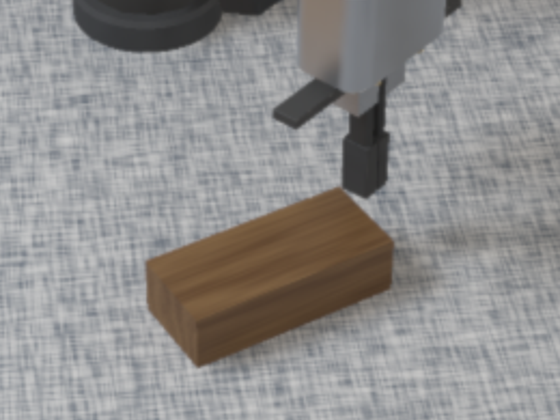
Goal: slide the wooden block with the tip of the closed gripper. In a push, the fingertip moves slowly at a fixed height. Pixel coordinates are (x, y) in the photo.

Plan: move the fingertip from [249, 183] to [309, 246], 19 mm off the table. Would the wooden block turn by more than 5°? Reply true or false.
true
